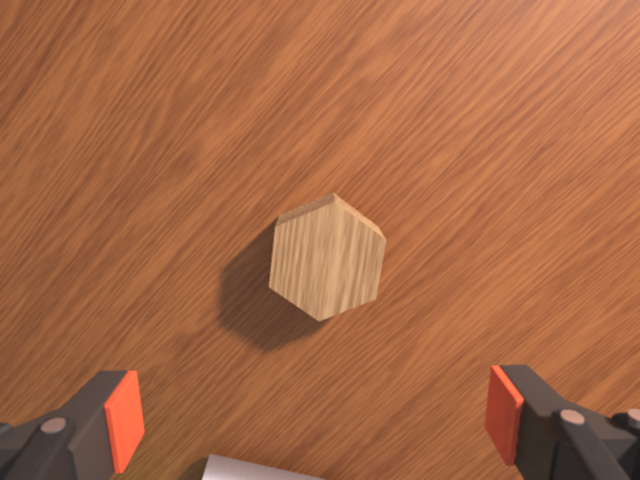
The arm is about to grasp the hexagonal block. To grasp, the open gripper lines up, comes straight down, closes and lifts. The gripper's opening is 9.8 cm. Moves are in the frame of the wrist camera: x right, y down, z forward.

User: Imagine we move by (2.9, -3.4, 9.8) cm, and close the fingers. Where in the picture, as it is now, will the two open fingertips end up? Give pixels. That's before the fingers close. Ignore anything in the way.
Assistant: (276, 263) and (469, 261)

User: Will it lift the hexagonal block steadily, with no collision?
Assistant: No
